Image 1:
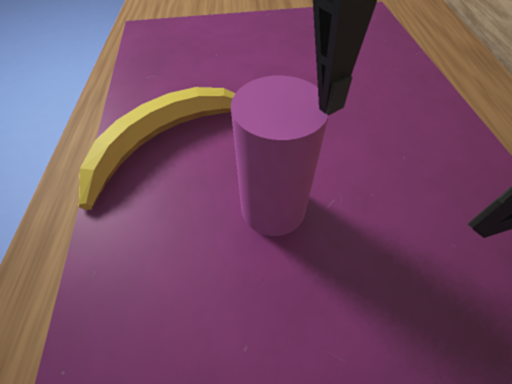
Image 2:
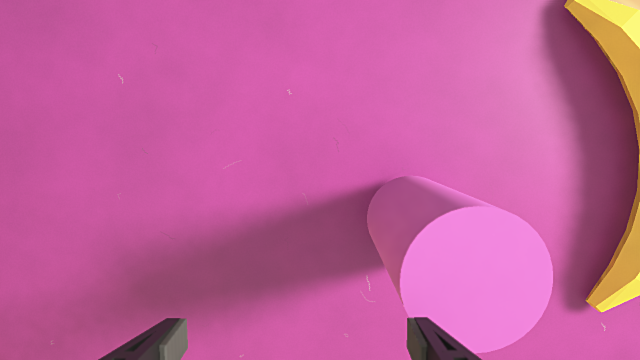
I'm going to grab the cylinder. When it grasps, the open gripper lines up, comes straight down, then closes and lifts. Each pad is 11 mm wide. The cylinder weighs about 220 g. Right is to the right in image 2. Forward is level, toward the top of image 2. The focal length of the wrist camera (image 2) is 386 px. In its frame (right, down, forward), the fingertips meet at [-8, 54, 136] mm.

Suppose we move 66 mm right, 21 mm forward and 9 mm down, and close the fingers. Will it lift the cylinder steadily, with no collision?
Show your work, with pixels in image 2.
Open fingertips: [373, 267] and [584, 266]
Their height above the table: 100 mm
Way in: clear.
The fingers overlap it by 6 mm from their tips.
Width at the pads: 53 mm
Once gripped, the pads press on it head-on.
Weight: about 220 g
Center of mass: [433, 241], 3 mm horizontally from the middle of where it's gripped
The pads can hold that.
Answer: Yes
